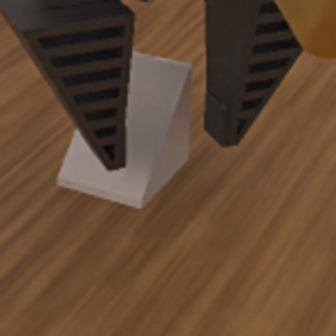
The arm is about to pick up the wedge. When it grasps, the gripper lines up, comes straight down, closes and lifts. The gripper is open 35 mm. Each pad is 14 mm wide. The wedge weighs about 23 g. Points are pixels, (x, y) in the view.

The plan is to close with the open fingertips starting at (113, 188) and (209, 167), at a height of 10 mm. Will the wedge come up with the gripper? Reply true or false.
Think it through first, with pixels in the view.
Way in: clear.
The fingers overlap it by 2 mm from their tips.
They meet a corner or a slope.
That's too steep for friction to hold.
Answer: false
